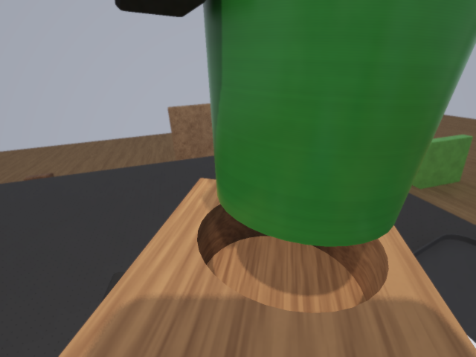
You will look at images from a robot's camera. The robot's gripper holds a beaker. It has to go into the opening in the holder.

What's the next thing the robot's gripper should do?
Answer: It's lined up and straight, so slide it straight in.
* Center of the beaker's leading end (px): [300, 192]
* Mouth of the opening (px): [287, 233]
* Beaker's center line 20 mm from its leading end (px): [316, 90]
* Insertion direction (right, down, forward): [-0.04, 0.91, 0.41]
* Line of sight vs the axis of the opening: 55°
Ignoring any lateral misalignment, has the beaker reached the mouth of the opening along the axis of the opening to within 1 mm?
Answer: No
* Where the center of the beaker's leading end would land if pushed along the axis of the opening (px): [293, 239]
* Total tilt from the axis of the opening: 0°
